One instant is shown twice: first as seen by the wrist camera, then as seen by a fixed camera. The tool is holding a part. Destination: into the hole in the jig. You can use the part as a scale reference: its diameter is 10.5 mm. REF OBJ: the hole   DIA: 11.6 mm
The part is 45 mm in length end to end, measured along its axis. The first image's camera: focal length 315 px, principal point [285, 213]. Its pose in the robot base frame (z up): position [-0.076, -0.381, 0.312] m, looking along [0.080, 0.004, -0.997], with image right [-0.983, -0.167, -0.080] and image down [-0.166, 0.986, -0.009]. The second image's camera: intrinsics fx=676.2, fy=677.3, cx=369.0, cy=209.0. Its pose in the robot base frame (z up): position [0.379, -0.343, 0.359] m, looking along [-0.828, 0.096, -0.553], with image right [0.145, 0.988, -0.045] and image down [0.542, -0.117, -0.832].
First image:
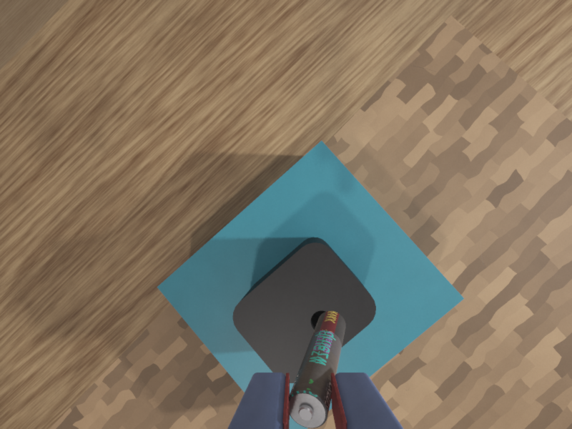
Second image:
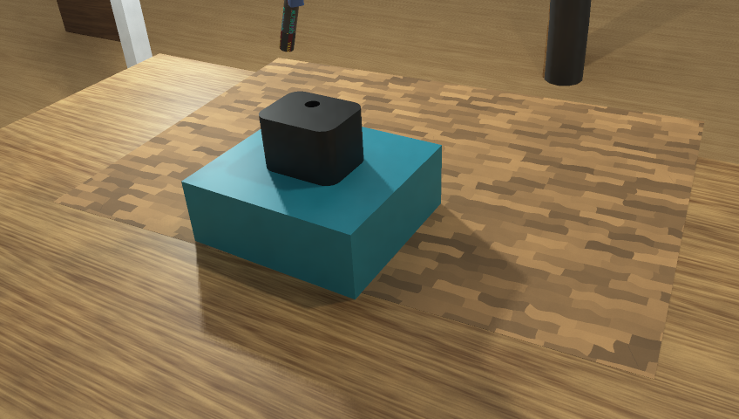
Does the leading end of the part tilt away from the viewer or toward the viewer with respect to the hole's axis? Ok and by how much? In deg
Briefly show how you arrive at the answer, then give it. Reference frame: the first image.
Leading end at [331, 323]
30 mm back along its center line: [317, 374]
If it were straight, that would be at [339, 359]
The difference has a component of 14.7 px away from the viewer
At about 3.51 px/mm, that's 14.7 / 3.51 = 4.2 mm
Its back end leans asin(4.2 / 30) = 8° that way, so its leading end points toward the viewer
So: 8° toward

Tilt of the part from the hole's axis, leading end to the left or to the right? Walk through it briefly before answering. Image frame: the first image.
Leading end at [331, 323]
30 mm back along its center line: [317, 374]
If it were straight, that would be at [339, 359]
The difference has a component of 24.0 px to the left
At about 3.48 px/mm, that's 24.0 / 3.48 = 6.9 mm
Its back end leans asin(6.9 / 30) = 13° that way, so its leading end points to the right
So: Right

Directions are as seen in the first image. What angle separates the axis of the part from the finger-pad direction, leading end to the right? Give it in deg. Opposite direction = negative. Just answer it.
15

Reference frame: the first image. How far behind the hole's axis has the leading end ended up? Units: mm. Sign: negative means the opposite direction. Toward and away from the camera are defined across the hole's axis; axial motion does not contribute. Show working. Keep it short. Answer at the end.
The first image: leading end at [331, 323], hole at [321, 321]
The second image: leading end at [286, 48], hole at [312, 104]
Let g be the gap along the axis, d the offset away from the first image's camera, and s the offset to the right in the first image
s ≈ 4.3 mm
In the first image it looks 0.9 mm out along the axis: 0.32 g + 0.95 d - 0.04 s = 0.9
In the second image it looks 40.4 mm out along the axis: 0.91 g + 0.14 d + 0.39 s = 40.4
Solving: g = 44.7 mm, d = -13.9 mm
So: -13.9

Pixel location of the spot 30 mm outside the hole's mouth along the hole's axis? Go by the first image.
[324, 345]

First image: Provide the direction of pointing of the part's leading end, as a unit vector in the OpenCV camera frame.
[0.28, -0.16, 0.95]

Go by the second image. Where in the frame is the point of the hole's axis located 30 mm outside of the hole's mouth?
[308, 66]

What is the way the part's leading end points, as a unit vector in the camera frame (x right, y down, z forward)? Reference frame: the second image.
[-0.18, 0.73, 0.66]

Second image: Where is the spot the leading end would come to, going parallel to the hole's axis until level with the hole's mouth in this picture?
[293, 106]

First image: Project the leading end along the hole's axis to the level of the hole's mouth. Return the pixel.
[326, 294]
